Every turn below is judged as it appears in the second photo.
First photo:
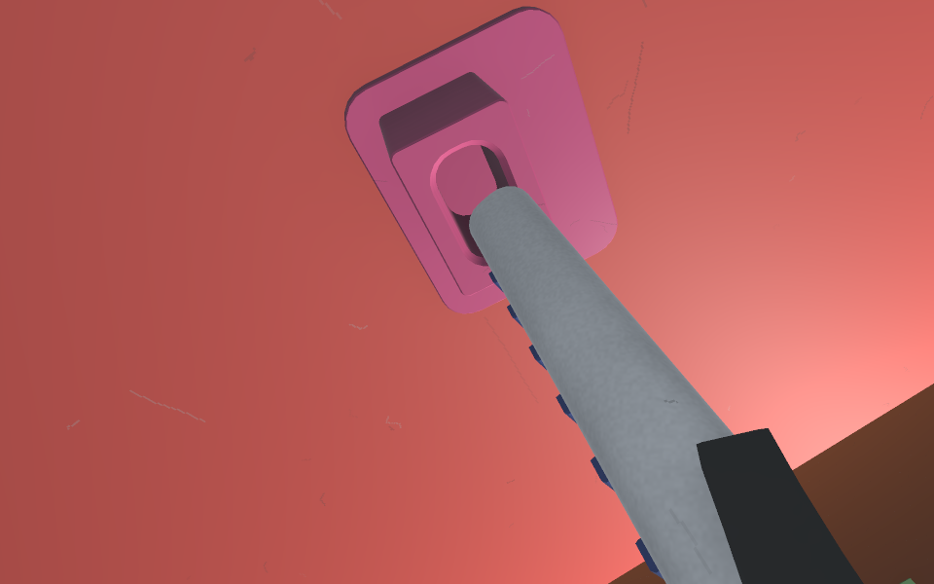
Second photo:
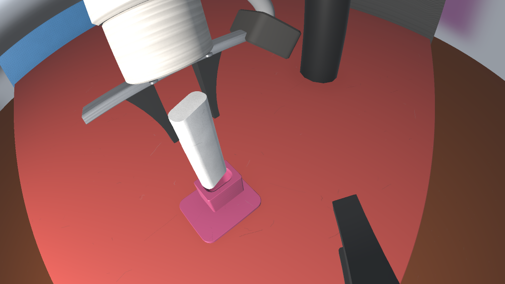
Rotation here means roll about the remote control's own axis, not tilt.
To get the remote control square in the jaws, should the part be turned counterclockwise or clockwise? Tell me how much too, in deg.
clockwise, 17.1°
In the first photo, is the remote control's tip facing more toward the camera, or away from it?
away
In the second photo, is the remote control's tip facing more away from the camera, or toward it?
away
